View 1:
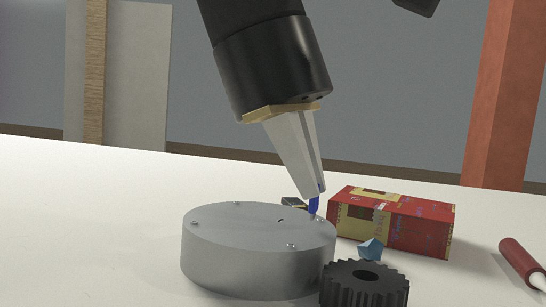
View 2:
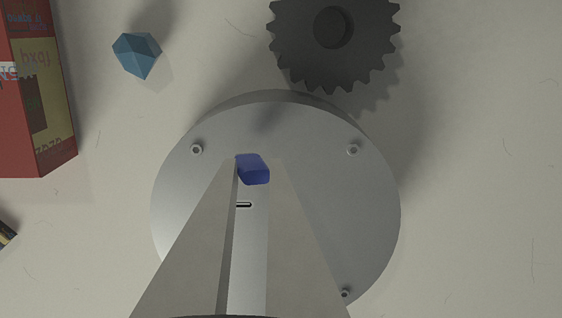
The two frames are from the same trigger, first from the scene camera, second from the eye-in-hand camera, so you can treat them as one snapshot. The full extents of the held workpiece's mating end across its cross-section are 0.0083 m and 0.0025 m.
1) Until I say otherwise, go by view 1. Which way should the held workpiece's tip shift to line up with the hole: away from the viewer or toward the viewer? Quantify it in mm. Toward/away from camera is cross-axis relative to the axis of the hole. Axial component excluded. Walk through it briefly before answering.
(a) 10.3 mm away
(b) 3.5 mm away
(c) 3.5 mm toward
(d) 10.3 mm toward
View 1: tip at [312, 218], hole at [280, 220]
View 2: tip at [244, 155], hole at [242, 204]
Let g be the gap along the axis, d the offset away from view 1's camera, and s the offset to the right in view 1
s ≈ 24.1 mm
In view 1 it looks 3.9 mm out along the axis: 0.95 g + 0.3 d - 0.01 s = 3.9
In view 2 it looks -3.4 mm across the axis (right is positive): -0.86 d - 0.51 s = -3.4
Solving: g = 7.6 mm, d = -10.3 mm
Answer: a
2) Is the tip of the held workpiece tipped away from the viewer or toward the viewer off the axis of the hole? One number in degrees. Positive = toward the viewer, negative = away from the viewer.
-14
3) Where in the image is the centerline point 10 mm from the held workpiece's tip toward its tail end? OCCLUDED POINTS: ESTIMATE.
[313, 207]
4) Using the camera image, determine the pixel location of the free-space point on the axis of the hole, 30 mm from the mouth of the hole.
[284, 183]
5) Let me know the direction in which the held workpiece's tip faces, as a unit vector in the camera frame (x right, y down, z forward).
[-0.04, 0.92, 0.40]
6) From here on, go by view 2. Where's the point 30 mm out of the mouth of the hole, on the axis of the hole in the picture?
[234, 239]
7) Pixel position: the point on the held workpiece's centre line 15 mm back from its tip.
[250, 166]
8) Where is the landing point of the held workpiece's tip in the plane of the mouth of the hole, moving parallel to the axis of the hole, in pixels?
[246, 150]
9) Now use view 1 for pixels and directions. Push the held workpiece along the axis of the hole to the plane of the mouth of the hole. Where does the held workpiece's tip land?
[311, 228]
